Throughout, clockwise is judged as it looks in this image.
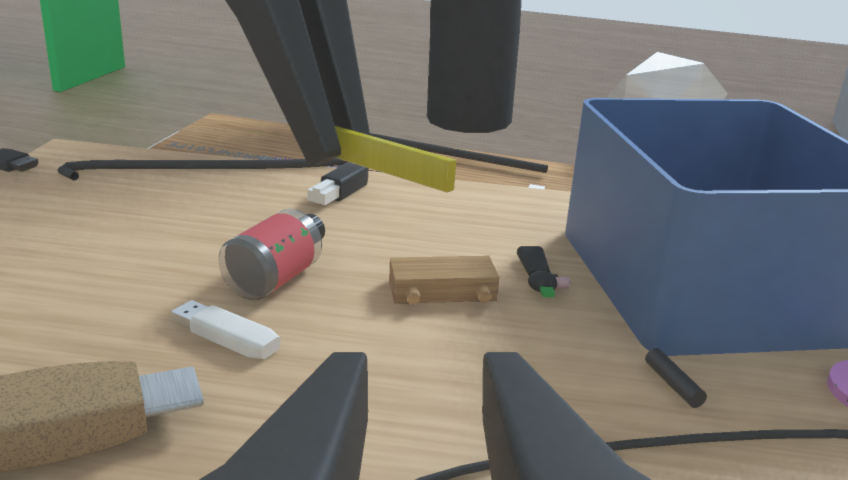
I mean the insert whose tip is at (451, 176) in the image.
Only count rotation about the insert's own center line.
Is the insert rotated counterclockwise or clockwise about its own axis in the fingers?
clockwise
